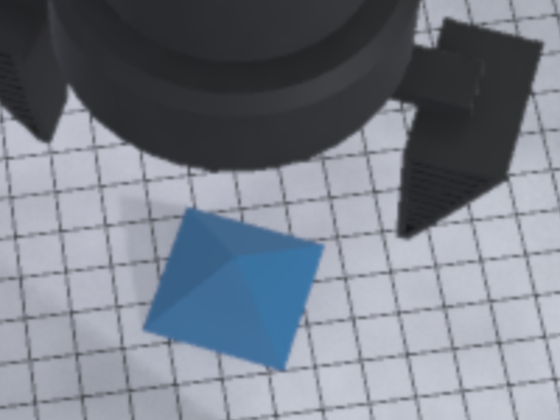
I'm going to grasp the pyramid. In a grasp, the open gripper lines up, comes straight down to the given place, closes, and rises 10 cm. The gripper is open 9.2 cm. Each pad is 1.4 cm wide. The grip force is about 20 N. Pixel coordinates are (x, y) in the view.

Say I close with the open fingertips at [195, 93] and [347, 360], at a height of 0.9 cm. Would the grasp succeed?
No.
